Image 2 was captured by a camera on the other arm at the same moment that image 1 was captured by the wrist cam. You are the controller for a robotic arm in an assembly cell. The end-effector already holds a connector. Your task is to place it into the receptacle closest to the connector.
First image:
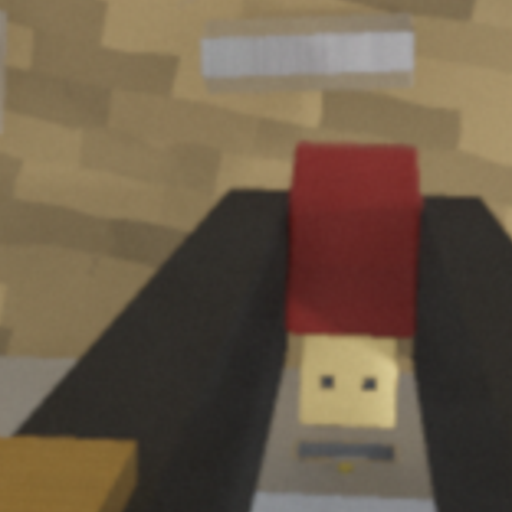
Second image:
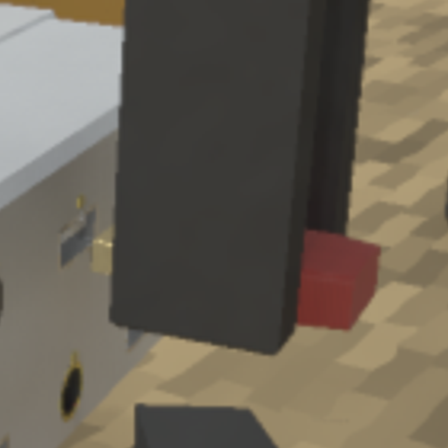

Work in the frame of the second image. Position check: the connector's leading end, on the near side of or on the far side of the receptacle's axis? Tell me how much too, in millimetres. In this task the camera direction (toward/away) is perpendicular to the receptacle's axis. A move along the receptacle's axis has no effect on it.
0.0 mm
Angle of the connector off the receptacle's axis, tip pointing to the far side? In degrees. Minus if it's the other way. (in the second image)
0
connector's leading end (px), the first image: [347, 419]
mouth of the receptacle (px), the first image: [346, 451]
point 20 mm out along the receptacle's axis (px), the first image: [351, 299]
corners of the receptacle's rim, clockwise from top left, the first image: [298, 441], [394, 445], [395, 462], [296, 457]
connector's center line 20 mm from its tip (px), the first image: [352, 266]
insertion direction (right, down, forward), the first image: [-0.03, 0.99, 0.10]
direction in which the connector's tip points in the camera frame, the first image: [-0.03, 0.99, 0.10]
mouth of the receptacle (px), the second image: [77, 237]
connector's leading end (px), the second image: [106, 242]
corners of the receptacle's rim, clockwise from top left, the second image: [61, 234], [95, 207], [94, 240], [59, 269]
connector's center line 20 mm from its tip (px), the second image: [249, 267]
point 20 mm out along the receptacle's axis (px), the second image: [218, 261]
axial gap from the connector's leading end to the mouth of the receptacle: 4.2 mm
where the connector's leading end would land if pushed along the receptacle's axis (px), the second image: [77, 237]
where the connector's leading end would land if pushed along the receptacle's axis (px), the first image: [346, 451]
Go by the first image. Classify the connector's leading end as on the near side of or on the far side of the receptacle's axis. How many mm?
0.0 mm
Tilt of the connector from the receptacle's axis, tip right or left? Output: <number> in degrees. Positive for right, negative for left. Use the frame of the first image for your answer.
0
